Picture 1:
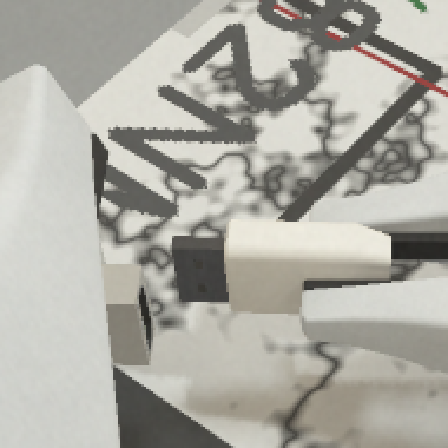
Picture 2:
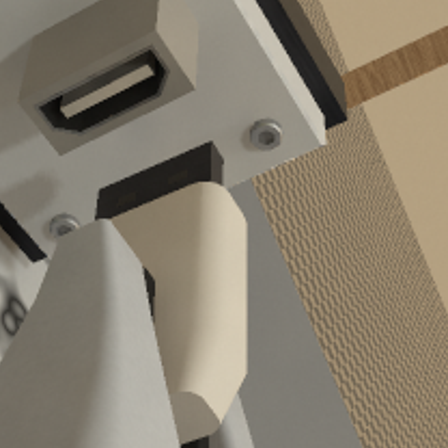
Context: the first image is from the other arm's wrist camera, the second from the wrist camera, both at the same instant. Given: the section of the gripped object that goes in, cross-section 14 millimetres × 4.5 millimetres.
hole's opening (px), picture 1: [145, 316]
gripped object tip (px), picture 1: [176, 265]
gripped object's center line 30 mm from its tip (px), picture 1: [353, 270]
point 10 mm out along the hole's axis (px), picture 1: [204, 318]
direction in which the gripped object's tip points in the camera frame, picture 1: [-1.00, -0.04, 0.08]
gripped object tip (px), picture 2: [164, 179]
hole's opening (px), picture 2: [105, 95]
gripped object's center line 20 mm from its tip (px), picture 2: [155, 304]
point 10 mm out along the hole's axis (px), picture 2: [97, 151]
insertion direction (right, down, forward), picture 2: [0.03, -0.71, 0.71]
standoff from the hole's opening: 4.3 mm
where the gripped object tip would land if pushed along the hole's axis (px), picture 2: [166, 155]
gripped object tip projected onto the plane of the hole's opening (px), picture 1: [151, 264]
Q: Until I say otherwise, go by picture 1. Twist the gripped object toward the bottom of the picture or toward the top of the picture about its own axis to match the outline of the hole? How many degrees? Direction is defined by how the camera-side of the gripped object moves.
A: down, 2°
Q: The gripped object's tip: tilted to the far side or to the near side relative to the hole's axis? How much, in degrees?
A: 0°
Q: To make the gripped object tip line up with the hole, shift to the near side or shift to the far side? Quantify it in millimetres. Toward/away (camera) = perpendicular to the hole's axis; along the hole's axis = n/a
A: near side, 4.5 mm
